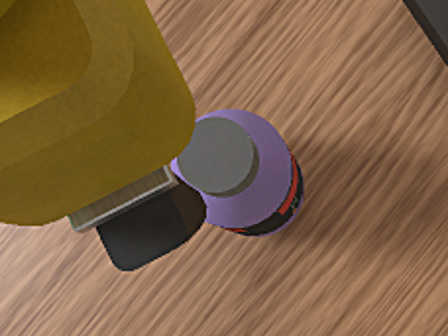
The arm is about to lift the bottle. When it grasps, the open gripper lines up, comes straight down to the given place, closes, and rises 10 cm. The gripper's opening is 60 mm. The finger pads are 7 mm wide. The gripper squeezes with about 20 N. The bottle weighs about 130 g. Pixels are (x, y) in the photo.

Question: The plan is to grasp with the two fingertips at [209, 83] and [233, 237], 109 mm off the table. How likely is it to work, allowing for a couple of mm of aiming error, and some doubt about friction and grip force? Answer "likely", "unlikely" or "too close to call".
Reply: likely
